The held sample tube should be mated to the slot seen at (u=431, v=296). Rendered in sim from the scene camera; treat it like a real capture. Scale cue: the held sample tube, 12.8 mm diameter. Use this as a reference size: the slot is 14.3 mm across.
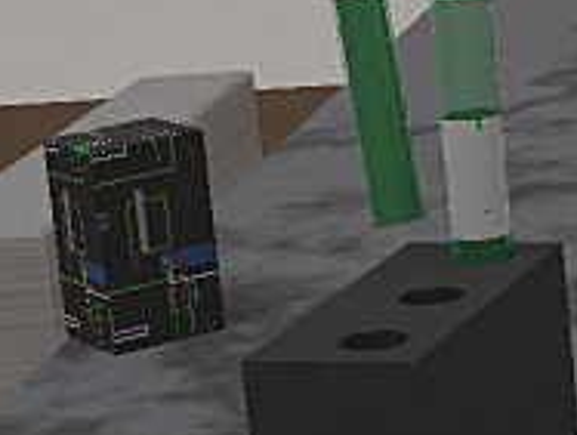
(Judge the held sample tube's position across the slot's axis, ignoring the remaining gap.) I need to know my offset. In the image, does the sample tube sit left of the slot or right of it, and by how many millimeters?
Left of it, 5.4 mm
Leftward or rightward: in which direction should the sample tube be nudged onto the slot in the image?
Rightward
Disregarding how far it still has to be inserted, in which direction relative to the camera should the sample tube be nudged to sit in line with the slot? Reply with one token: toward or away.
toward
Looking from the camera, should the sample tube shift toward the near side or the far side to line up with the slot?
Near side
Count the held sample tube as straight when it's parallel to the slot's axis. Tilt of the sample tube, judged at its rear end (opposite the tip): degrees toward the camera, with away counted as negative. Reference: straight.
-13.7°
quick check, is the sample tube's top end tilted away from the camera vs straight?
yes
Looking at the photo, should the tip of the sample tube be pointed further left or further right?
It should be pointed further left.
